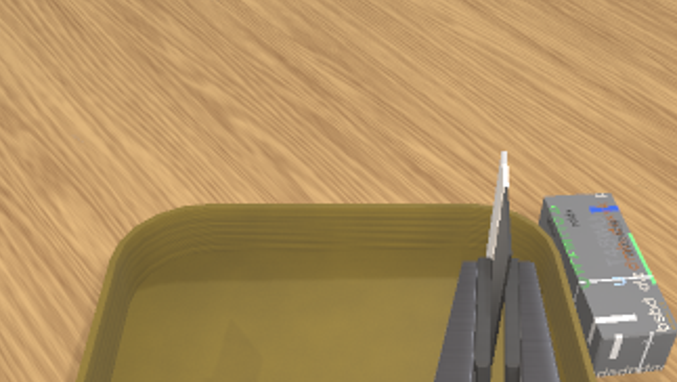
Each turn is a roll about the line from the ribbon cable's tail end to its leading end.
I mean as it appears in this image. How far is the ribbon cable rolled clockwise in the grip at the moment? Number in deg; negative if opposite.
6.5

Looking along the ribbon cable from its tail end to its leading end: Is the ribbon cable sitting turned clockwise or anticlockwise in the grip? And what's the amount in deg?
6.5° clockwise

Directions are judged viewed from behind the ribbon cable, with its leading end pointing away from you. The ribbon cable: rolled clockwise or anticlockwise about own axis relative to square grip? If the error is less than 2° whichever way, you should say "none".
clockwise

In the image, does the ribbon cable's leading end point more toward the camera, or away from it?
away

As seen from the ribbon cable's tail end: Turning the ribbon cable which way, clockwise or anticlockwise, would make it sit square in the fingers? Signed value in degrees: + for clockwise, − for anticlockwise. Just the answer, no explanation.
-6.5
